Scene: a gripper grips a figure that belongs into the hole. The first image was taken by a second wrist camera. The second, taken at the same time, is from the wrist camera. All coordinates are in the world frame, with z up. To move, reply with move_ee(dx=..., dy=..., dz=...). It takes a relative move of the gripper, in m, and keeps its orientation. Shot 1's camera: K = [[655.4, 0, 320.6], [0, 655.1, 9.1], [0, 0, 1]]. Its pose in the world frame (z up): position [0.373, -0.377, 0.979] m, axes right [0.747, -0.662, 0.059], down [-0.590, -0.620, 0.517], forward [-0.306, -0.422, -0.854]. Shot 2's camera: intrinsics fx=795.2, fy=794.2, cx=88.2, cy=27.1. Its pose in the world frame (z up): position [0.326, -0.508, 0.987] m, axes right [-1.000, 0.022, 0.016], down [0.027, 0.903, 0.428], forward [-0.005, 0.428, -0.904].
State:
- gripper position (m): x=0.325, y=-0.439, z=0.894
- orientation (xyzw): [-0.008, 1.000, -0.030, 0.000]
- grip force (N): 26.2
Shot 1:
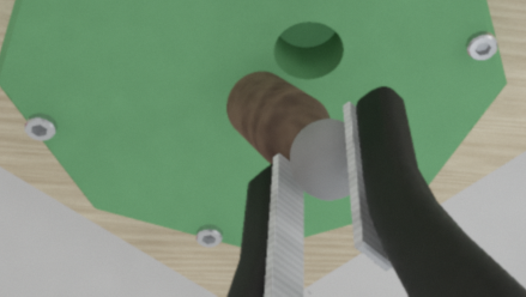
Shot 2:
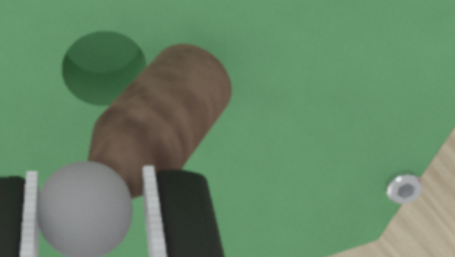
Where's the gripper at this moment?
x=0.325, y=-0.439, z=0.894

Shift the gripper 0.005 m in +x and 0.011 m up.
move_ee(dx=0.005, dy=0.000, dz=0.011)

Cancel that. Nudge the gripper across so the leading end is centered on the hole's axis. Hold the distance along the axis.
move_ee(dx=0.015, dy=0.000, dz=0.000)
